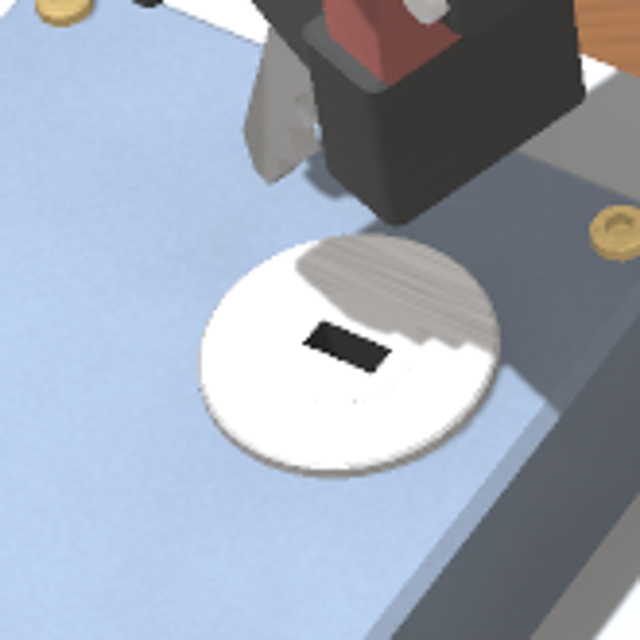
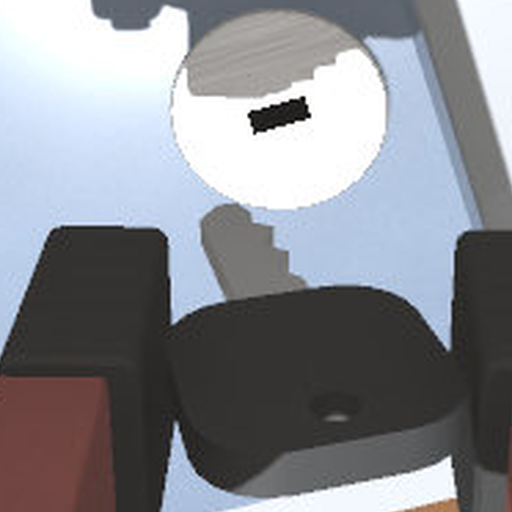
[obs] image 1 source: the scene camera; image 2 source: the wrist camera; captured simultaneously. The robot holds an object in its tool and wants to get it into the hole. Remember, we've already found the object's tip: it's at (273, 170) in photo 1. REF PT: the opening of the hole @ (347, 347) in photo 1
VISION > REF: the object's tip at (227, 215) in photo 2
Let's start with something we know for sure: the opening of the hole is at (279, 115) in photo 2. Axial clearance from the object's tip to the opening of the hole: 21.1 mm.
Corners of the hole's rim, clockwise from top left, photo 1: (322, 319), (393, 349), (372, 375), (301, 344)
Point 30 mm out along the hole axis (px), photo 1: (307, 124)
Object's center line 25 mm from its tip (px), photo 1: (314, 14)
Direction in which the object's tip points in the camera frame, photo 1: [-0.20, 0.63, 0.75]
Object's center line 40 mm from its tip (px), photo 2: (340, 435)
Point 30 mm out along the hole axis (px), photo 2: (270, 251)
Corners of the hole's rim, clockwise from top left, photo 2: (245, 112), (304, 94), (312, 118), (253, 134)
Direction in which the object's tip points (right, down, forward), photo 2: [-0.28, -0.23, 0.93]
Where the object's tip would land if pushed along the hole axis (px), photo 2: (239, 124)
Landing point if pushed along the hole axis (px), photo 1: (301, 325)
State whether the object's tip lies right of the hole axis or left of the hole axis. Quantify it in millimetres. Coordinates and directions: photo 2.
Left, 4.8 mm
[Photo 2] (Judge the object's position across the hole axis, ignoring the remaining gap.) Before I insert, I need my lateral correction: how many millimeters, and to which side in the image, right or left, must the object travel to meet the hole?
4.8 mm, right
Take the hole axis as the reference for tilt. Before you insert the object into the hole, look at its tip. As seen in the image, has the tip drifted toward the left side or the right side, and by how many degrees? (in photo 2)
The left side, 16 degrees
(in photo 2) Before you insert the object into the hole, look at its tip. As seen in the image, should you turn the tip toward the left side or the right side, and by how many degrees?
The right side, 16 degrees
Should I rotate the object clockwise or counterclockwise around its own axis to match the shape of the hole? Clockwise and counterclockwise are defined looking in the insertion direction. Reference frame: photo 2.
Counterclockwise
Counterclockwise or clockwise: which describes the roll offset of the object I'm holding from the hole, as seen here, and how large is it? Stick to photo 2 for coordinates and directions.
Clockwise, 18°.
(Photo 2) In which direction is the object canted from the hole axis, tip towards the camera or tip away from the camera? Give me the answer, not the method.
Away
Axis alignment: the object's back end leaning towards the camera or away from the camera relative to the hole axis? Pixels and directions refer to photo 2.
Towards
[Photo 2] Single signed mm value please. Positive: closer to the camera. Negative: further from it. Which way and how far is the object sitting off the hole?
-1.9
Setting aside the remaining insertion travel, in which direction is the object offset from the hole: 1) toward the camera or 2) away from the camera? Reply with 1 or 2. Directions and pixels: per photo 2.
2
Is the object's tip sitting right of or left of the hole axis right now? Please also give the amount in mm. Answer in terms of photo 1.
Left, 3.7 mm
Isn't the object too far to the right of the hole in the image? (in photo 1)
No
